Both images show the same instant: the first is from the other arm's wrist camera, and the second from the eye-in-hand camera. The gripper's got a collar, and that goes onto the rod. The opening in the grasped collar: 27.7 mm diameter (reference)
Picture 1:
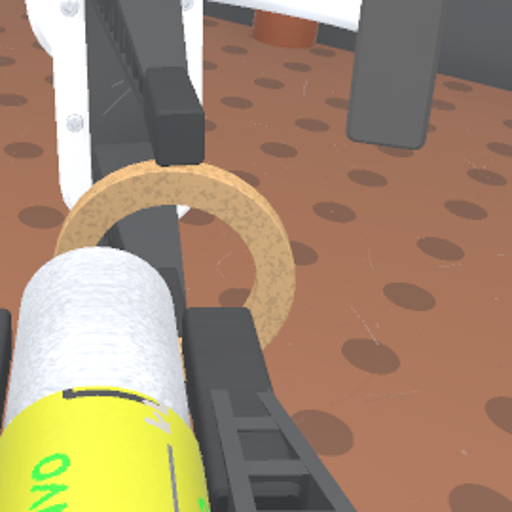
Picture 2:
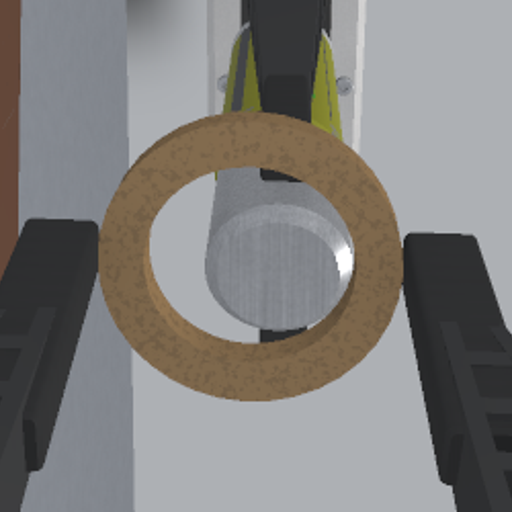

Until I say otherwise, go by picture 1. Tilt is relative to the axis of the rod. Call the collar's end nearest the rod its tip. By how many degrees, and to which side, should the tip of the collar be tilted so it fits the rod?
6° to the right
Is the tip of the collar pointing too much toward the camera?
Yes
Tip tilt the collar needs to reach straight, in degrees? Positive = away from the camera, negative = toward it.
+2°
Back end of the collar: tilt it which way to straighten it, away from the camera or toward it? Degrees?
Toward the camera, 2°
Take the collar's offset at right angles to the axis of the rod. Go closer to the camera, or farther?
Closer.
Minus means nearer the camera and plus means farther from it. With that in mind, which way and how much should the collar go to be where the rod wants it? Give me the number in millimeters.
-5 mm
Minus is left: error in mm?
12 mm
